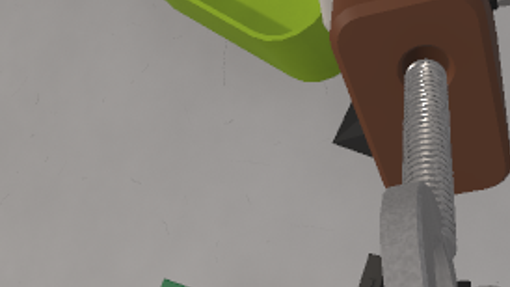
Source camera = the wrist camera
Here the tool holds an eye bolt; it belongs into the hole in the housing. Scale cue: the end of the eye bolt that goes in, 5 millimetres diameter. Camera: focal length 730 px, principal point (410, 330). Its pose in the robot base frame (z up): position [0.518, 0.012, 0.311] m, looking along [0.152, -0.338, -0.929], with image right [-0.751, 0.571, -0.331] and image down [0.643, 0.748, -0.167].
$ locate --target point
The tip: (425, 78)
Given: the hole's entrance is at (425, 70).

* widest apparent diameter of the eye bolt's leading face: 42 px
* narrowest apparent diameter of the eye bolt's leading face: 39 px
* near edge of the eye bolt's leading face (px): (425, 58)
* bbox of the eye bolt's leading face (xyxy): [404, 58, 446, 97]
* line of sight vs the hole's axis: 36°
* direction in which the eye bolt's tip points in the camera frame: [0.00, -0.74, 0.68]
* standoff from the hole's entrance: 3.2 mm
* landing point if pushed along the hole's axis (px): (425, 61)
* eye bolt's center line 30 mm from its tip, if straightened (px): (430, 285)
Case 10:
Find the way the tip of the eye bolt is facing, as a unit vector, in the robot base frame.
[-0.37, -0.78, -0.51]
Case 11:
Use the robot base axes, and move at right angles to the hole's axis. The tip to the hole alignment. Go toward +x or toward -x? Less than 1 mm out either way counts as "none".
none
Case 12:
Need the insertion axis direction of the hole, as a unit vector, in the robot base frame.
[-0.44, -0.81, -0.38]
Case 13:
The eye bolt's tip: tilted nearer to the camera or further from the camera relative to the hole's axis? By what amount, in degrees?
further, 8°
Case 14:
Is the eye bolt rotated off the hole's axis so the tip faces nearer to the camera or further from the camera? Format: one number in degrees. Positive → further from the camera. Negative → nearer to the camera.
8
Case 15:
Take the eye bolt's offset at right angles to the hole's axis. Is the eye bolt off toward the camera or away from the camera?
toward the camera
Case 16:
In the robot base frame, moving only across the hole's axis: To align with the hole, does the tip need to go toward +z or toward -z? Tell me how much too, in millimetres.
-z, 1.1 mm
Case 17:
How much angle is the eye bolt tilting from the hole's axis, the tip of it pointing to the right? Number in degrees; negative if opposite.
0
